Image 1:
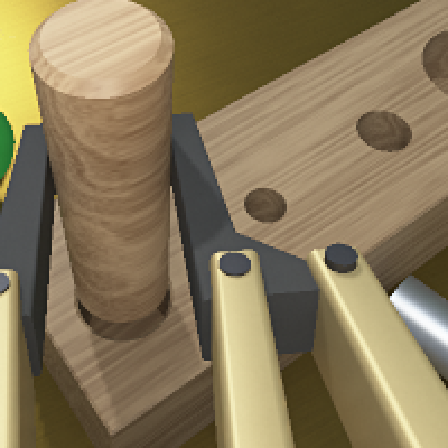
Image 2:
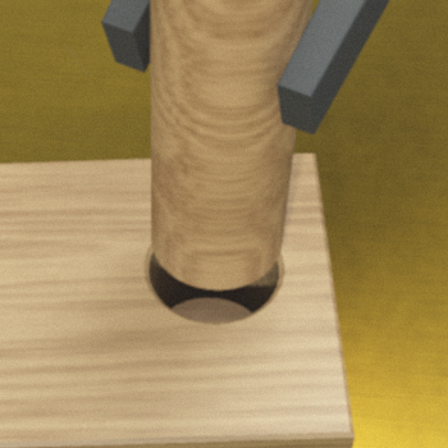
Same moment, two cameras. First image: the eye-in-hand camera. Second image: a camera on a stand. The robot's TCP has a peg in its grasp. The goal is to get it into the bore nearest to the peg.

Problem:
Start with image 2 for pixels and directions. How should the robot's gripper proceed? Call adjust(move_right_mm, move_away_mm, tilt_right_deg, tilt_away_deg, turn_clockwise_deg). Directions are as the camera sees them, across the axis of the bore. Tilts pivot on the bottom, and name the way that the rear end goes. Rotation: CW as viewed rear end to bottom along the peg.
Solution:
adjust(-0.1, 0.0, 0, -1, 0)
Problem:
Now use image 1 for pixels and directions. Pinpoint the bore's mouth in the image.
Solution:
(123, 293)
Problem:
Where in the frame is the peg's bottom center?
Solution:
(122, 282)
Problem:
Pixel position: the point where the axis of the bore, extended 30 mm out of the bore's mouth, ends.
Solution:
(117, 230)
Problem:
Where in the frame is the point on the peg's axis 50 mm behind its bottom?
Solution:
(111, 159)
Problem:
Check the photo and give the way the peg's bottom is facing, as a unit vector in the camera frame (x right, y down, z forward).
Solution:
[0.00, 0.64, 0.77]
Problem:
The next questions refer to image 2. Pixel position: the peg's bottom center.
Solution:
(216, 244)
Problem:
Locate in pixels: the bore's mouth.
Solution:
(214, 266)
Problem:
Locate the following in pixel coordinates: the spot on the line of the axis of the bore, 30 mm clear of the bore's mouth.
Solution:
(220, 155)
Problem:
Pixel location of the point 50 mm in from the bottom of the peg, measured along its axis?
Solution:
(228, 31)
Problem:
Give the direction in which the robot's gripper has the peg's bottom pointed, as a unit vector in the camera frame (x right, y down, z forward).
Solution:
[0.03, 0.57, 0.82]
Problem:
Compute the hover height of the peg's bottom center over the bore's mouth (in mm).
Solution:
6.5 mm
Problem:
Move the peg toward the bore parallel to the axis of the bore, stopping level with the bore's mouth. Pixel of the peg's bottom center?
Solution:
(214, 266)
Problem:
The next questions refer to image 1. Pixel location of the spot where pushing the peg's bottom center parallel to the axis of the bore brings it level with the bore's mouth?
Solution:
(123, 294)
